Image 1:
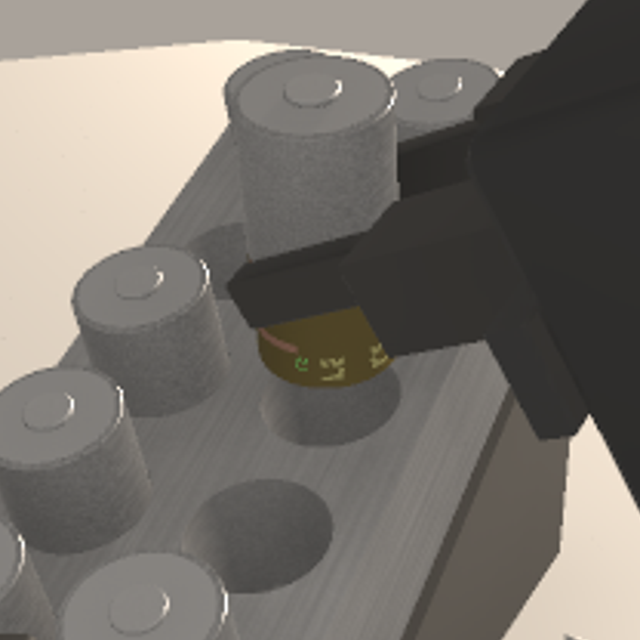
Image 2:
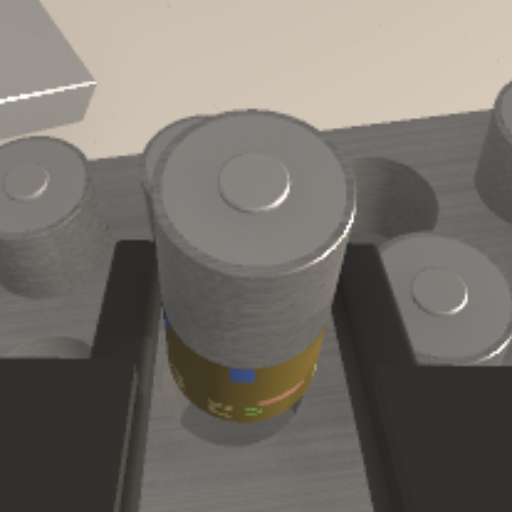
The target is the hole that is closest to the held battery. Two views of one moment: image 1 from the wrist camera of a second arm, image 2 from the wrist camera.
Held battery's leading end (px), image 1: (329, 343)
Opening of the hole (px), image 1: (330, 397)
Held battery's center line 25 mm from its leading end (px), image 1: (321, 227)
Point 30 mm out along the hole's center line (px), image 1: (306, 268)
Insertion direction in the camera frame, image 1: [0.17, 0.69, 0.70]
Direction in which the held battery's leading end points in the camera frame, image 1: [0.09, 0.72, 0.69]
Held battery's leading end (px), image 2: (241, 349)
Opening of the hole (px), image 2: (233, 376)
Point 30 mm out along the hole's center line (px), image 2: (225, 291)
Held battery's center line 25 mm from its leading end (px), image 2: (246, 280)
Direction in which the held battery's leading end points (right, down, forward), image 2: [0.03, 0.61, 0.79]
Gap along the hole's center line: 11.8 mm
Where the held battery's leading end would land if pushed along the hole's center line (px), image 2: (243, 379)
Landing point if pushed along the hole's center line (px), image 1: (338, 391)

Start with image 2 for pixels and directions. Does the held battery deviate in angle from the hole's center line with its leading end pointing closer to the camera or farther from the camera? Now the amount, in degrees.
4° farther

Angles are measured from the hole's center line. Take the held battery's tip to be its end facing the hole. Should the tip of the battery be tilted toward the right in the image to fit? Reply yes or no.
yes

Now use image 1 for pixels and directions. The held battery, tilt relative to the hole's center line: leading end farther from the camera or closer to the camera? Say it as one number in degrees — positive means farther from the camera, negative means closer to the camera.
-1
